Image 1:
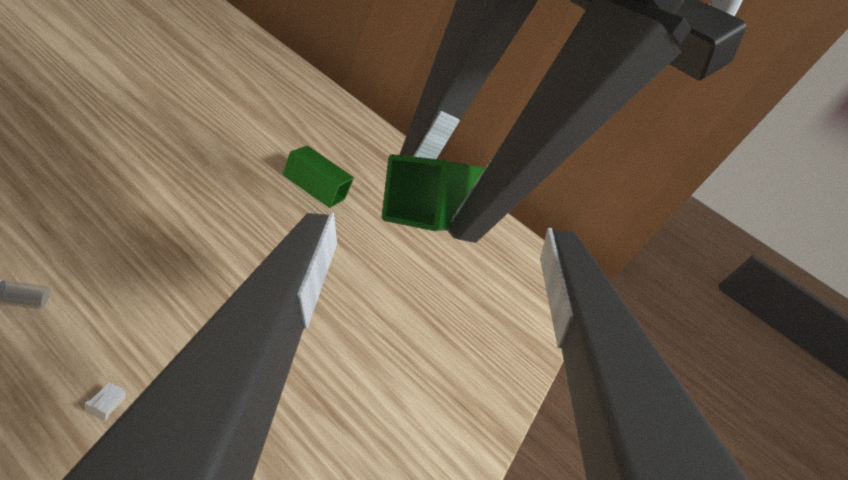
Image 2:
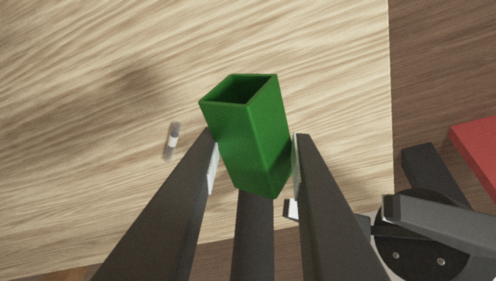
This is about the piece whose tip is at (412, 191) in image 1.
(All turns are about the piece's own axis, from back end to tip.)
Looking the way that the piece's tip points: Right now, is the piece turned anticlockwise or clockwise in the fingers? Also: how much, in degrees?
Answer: 28° clockwise
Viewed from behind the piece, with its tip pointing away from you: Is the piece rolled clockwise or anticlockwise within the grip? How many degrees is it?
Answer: 28° clockwise
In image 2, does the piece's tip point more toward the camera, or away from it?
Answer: Away
